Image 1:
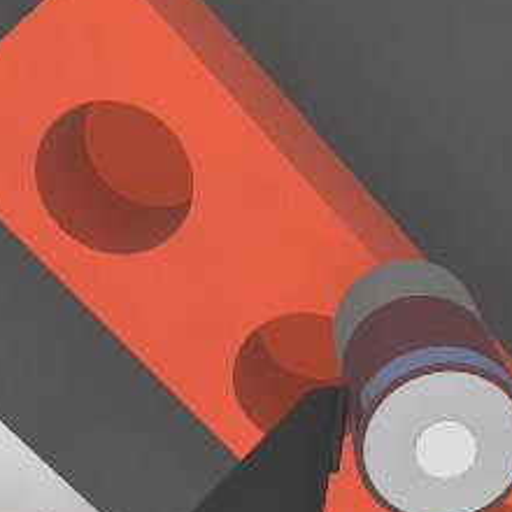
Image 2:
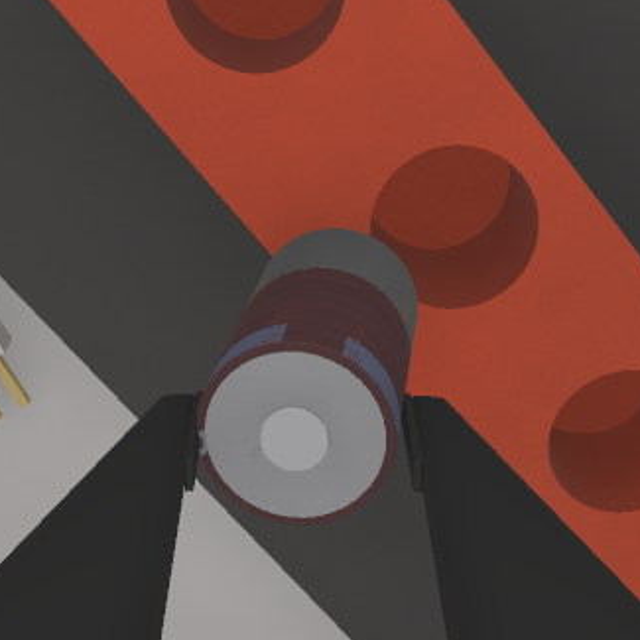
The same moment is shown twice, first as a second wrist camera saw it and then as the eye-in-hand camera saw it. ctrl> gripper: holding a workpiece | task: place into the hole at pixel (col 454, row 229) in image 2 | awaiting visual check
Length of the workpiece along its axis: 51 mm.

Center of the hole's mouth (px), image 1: x=305, y=381
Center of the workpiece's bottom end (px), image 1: x=405, y=327
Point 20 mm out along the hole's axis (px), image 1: x=294, y=426
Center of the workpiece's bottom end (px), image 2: x=337, y=305
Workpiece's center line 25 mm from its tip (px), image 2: x=318, y=363
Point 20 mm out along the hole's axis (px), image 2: x=468, y=267
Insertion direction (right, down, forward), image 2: [-0.02, -0.40, 0.92]
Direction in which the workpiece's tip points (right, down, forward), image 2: [0.11, -0.40, 0.91]
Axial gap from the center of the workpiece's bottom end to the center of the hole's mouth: 0.3 cm
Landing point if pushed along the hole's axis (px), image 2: x=336, y=298
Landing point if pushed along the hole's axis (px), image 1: x=405, y=321
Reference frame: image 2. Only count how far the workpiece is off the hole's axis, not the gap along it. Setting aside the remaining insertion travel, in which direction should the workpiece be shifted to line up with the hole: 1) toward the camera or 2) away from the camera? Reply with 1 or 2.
1
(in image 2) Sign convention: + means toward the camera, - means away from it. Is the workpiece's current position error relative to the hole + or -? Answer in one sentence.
The error is -.
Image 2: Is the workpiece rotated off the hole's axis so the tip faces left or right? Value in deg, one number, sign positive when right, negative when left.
8
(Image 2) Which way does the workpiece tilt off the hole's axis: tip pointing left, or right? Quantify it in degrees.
8 degrees right
